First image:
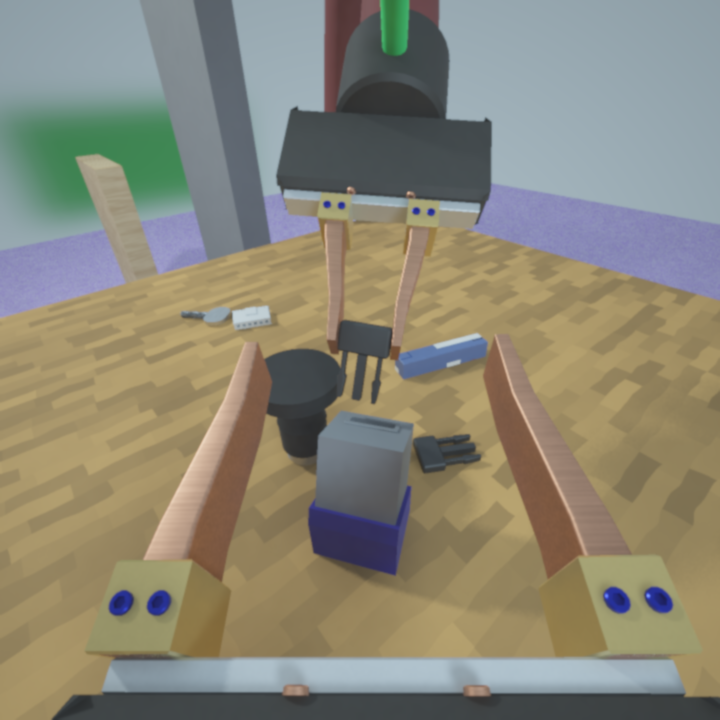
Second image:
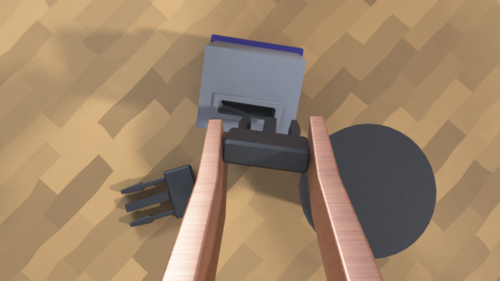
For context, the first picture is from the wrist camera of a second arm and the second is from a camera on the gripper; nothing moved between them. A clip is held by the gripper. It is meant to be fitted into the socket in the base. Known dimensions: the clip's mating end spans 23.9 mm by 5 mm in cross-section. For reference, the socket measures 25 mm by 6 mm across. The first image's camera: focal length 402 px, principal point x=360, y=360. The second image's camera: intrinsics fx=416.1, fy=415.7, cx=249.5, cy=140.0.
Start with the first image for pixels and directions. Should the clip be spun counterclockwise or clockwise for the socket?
Clockwise
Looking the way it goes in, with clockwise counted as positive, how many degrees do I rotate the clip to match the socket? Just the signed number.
+2.3
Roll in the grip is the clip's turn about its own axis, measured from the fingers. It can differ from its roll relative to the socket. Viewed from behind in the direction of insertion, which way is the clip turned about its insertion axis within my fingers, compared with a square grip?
Clockwise
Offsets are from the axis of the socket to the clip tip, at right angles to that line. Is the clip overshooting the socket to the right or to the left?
left
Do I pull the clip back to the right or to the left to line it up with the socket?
right
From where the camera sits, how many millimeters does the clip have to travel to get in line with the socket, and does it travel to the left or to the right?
9.8 mm, to the right
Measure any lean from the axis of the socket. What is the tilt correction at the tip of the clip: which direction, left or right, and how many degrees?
Right, 3.6°
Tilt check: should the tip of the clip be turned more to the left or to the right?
right
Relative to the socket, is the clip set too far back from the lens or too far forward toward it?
Too far back from the lens, 3.4 mm.
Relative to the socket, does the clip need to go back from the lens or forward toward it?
Forward toward the lens, 3.4 mm.
